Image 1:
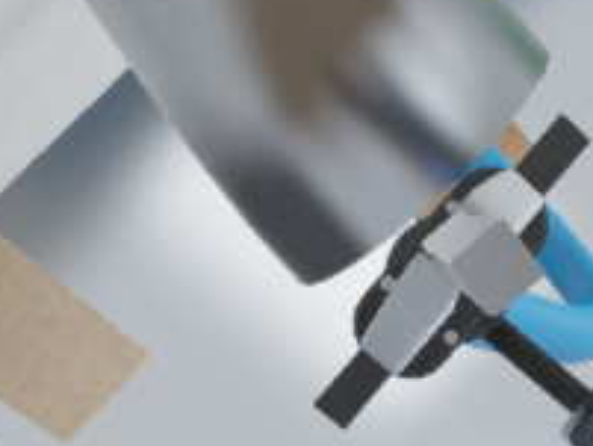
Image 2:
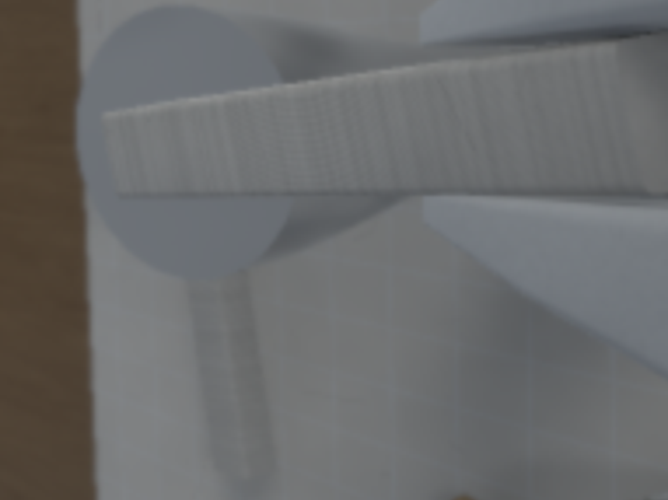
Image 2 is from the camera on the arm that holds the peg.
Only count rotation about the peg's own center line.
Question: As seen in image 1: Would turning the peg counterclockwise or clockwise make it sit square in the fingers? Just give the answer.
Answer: Counterclockwise
